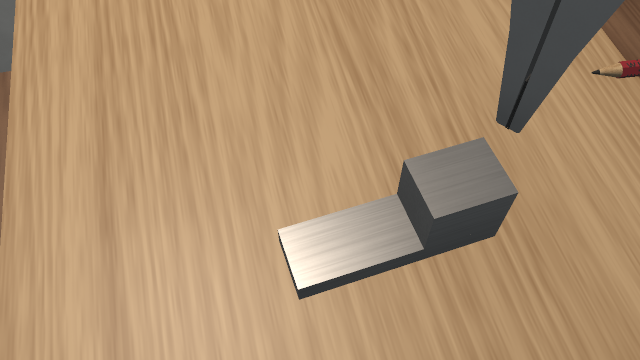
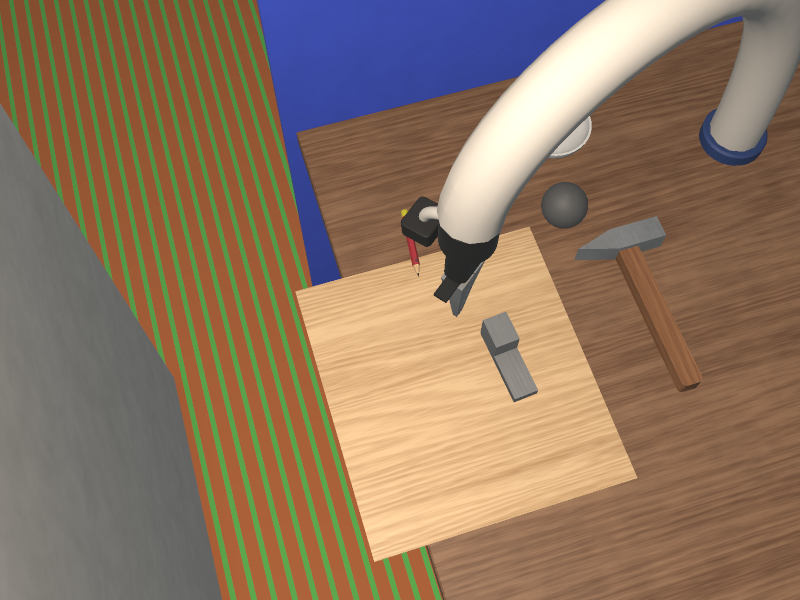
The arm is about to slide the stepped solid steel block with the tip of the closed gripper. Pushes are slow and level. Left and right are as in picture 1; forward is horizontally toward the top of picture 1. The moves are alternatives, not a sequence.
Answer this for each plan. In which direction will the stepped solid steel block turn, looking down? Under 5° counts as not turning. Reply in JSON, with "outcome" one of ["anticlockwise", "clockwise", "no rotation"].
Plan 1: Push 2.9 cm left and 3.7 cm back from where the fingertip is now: {"outcome": "no rotation"}
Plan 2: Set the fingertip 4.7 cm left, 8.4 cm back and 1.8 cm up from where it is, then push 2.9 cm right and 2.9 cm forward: {"outcome": "anticlockwise"}
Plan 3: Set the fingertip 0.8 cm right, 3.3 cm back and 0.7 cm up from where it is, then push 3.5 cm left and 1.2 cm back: {"outcome": "no rotation"}
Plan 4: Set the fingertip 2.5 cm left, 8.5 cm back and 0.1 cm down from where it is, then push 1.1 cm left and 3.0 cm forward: {"outcome": "anticlockwise"}
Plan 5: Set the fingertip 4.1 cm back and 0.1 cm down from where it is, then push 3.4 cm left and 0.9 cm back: {"outcome": "no rotation"}
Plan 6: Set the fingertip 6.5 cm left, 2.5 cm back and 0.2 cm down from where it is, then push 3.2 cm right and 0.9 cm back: {"outcome": "clockwise"}
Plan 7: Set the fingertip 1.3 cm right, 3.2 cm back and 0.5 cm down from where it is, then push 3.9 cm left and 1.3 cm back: {"outcome": "no rotation"}
